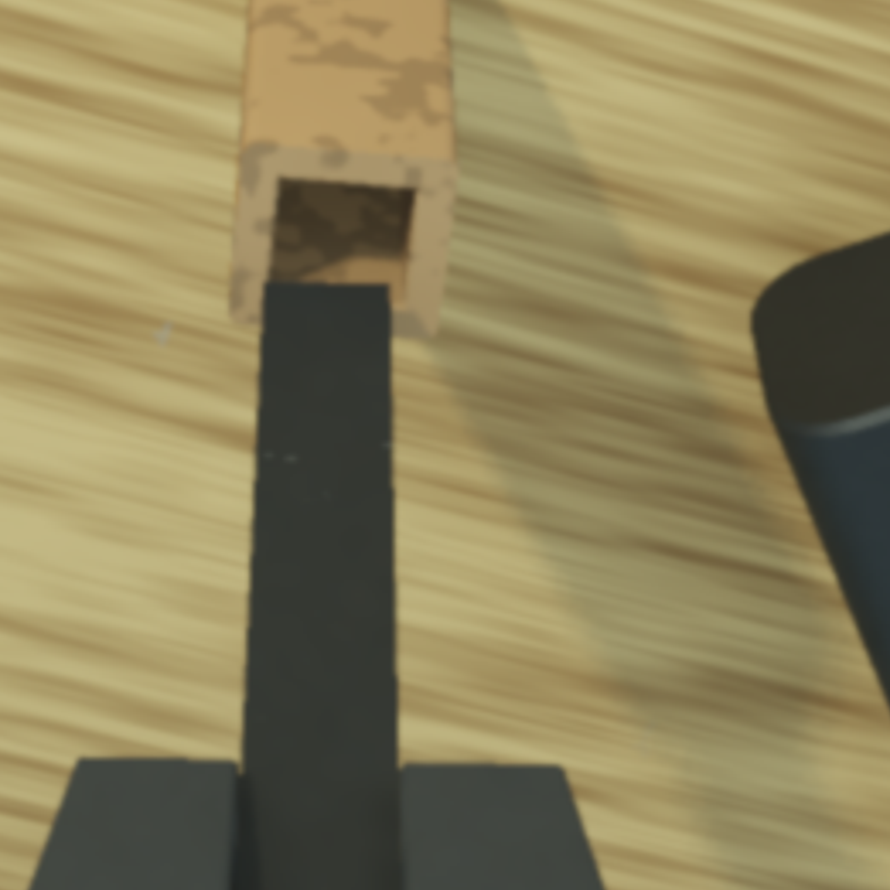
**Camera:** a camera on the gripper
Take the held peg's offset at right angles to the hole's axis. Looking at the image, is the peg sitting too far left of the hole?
Yes
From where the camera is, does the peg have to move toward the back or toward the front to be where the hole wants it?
front
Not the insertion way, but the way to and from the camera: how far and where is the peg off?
5.1 mm too far from the camera
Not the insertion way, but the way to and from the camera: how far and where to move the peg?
5.1 mm closer to the camera
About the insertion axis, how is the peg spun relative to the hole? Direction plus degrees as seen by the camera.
CCW 5°
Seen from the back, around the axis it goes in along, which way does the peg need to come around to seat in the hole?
Clockwise
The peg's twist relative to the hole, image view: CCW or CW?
CCW
